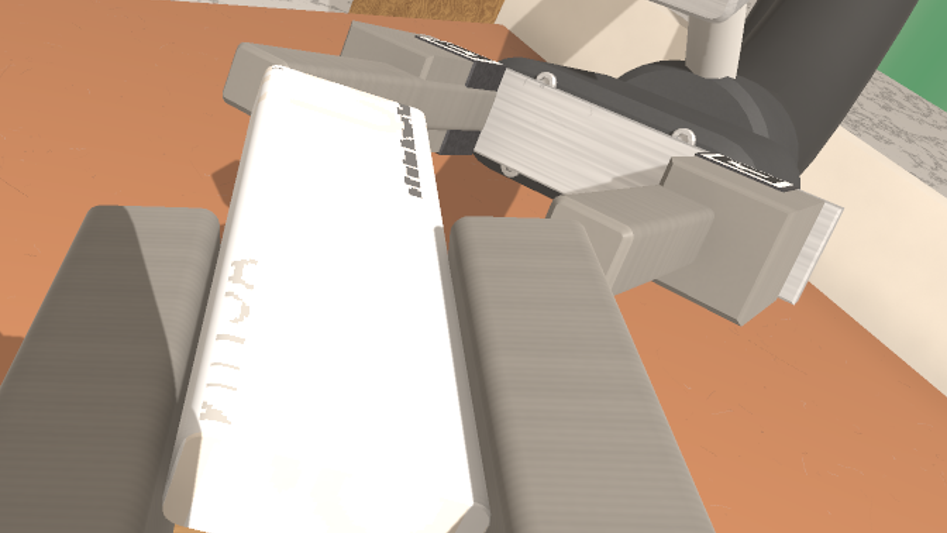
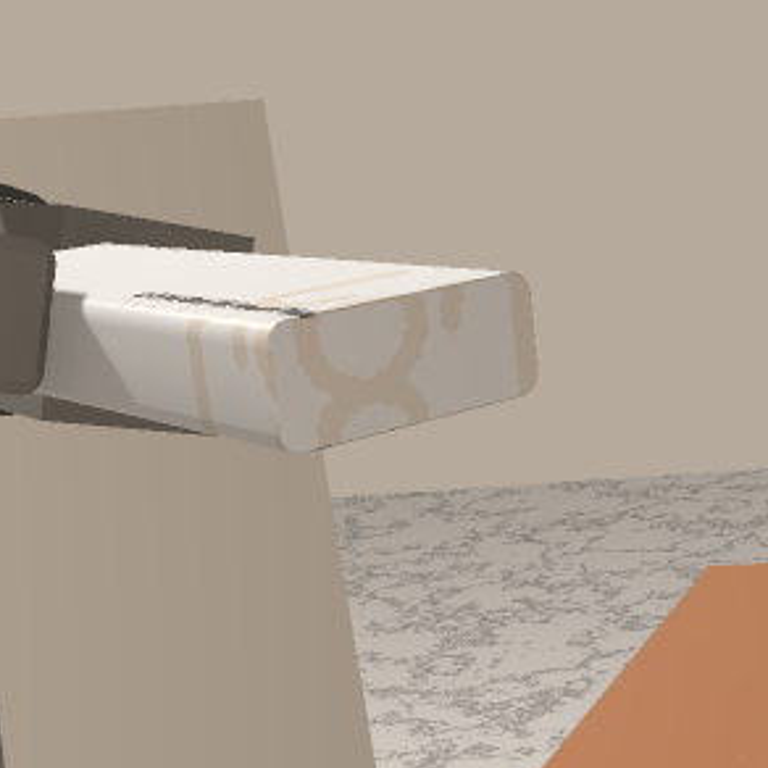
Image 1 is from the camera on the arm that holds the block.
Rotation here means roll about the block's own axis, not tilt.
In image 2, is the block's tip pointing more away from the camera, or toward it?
Toward
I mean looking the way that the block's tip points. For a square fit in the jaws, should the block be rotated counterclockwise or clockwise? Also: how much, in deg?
17.1 degrees counterclockwise
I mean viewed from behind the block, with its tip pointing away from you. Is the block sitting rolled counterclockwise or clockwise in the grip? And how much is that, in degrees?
17.1 degrees clockwise
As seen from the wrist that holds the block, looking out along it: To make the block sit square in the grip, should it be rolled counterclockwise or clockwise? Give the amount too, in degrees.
17.1 degrees counterclockwise
